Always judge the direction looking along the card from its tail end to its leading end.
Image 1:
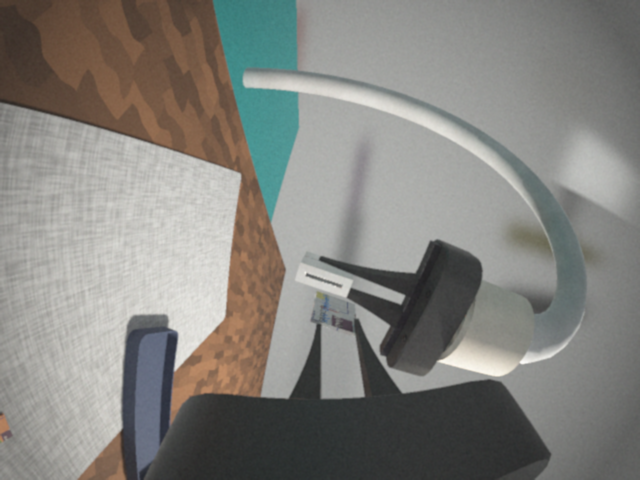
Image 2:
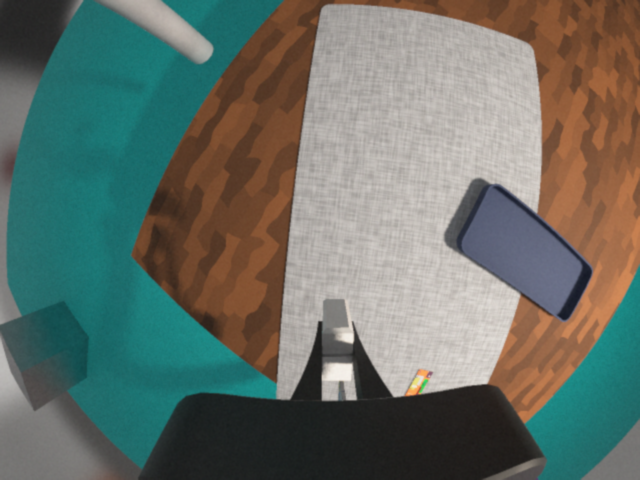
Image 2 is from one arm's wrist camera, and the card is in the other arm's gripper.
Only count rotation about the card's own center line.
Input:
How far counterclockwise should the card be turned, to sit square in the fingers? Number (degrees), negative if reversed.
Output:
21.5

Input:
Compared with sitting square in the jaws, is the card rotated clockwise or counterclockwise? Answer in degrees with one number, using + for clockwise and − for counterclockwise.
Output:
21.5
